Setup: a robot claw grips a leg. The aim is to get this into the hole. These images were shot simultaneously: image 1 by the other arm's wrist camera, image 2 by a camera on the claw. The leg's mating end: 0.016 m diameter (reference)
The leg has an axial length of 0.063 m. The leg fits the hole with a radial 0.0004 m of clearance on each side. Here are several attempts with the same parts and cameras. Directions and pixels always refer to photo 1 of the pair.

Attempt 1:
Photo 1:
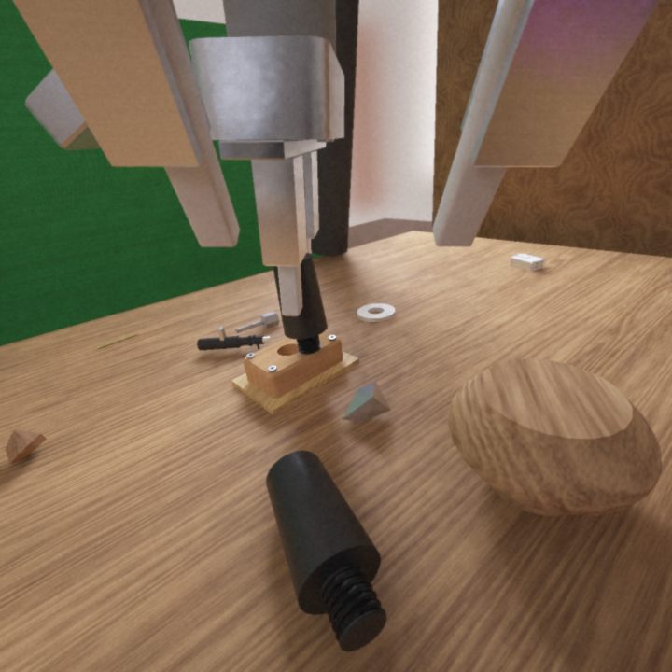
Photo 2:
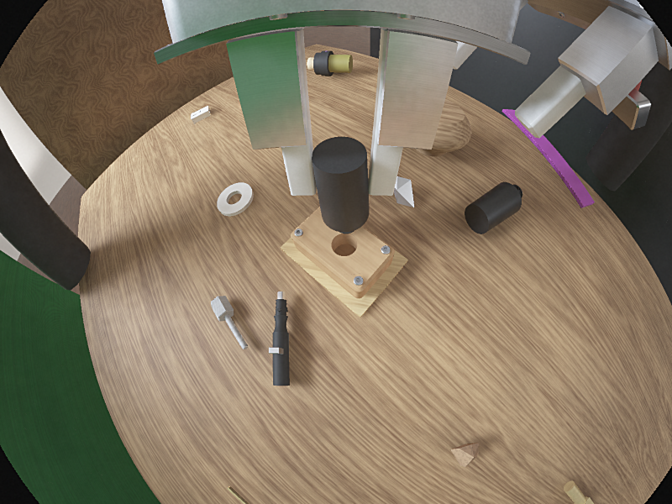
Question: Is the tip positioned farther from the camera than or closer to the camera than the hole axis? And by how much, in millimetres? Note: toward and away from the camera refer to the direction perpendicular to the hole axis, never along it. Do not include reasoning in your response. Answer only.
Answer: closer, 5.4 mm
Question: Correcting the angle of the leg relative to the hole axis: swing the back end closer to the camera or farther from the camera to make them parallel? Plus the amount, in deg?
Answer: closer, 1°
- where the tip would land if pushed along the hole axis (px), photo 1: [309, 349]

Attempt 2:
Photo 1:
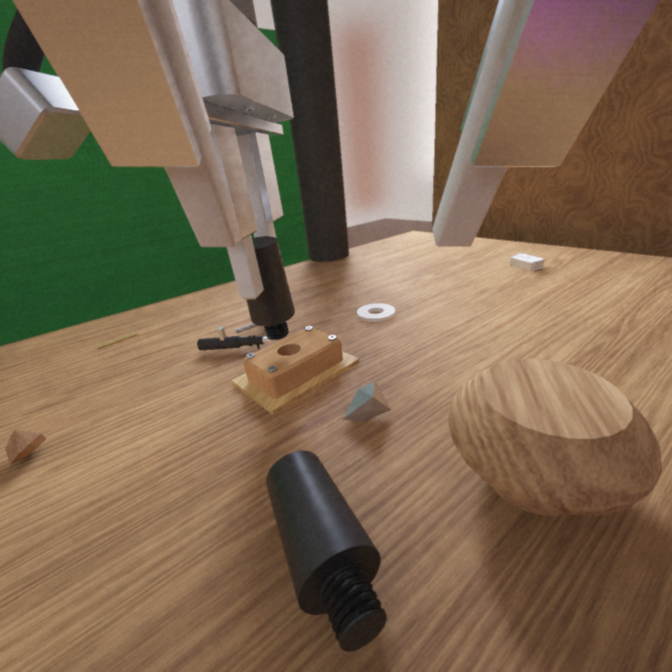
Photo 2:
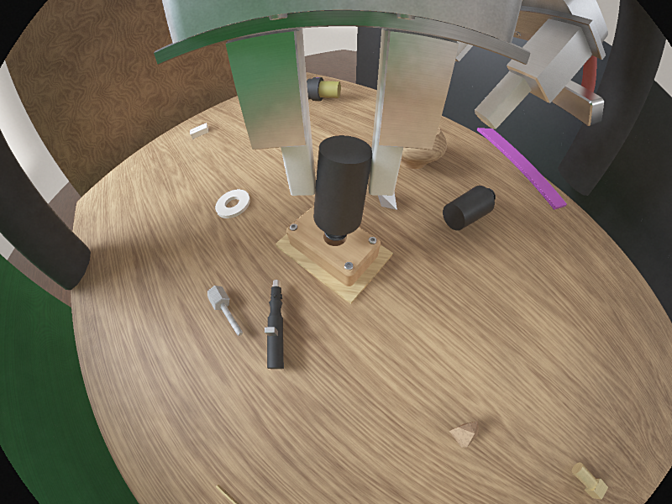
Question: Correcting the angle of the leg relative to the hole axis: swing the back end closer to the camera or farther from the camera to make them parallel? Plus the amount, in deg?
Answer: farther, 5°
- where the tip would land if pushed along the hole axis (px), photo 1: [281, 350]

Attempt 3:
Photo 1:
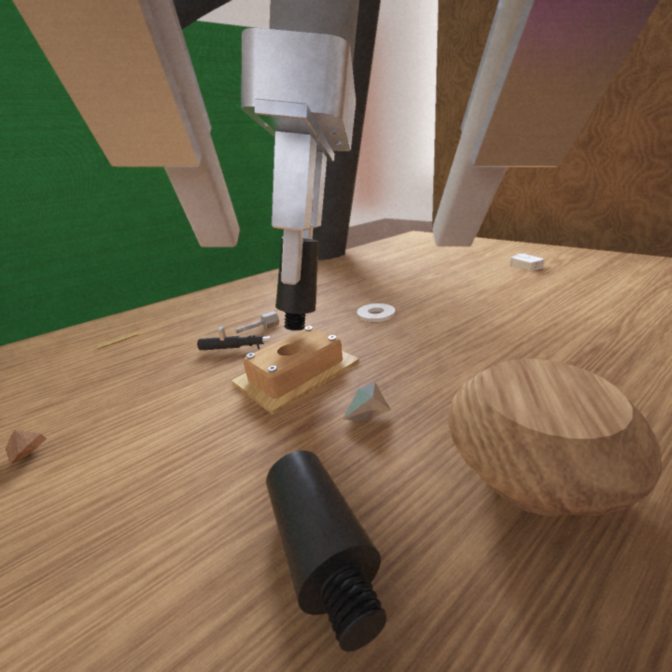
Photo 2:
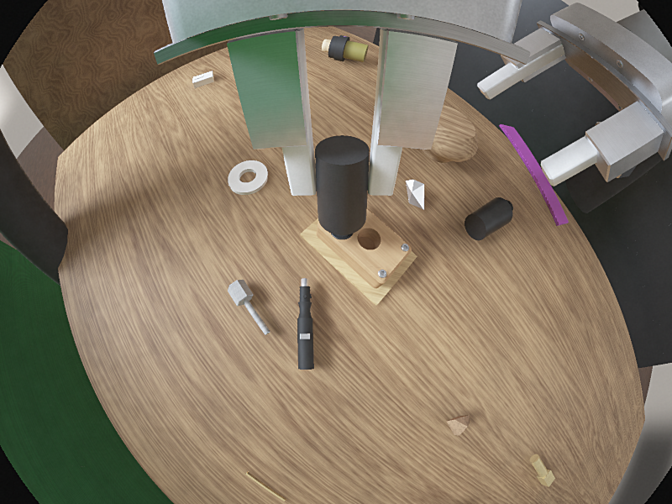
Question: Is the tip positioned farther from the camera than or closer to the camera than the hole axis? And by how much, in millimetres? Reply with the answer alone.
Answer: farther, 18.9 mm
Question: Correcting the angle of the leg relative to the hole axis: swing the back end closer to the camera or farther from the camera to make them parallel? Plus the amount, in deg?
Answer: closer, 4°
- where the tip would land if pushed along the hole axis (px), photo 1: [295, 336]

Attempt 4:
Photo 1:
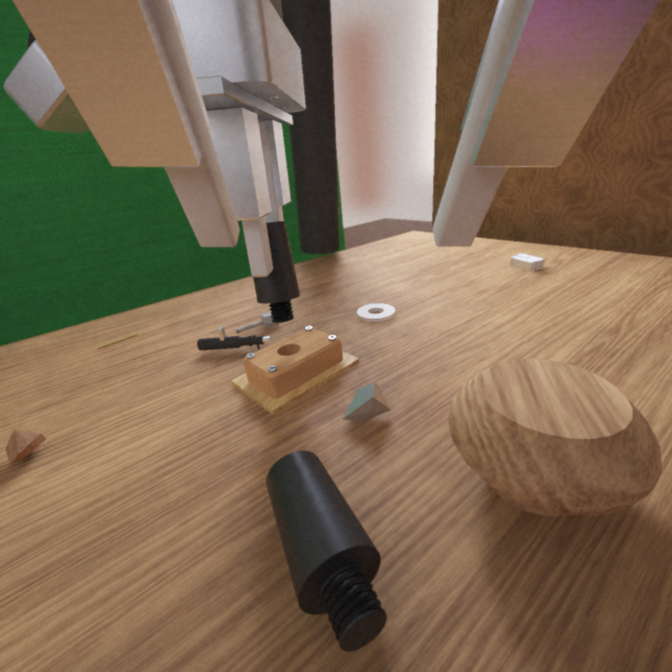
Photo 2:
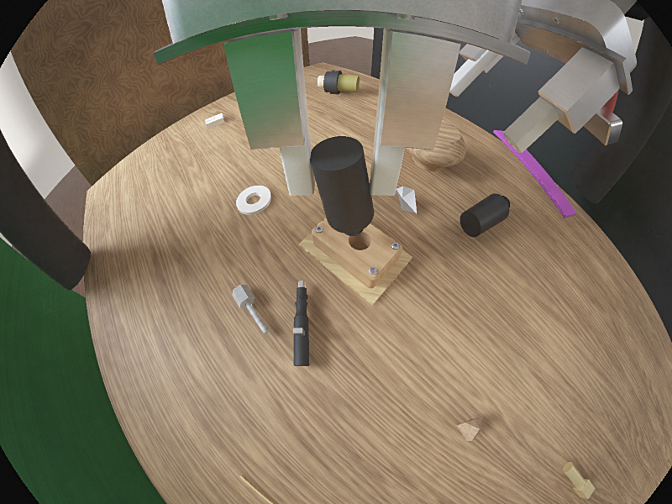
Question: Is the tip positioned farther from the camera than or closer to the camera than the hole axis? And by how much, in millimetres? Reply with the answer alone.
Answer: farther, 6.2 mm
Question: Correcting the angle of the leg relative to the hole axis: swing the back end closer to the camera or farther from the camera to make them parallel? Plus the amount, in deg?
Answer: closer, 10°
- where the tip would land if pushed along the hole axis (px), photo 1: [287, 345]
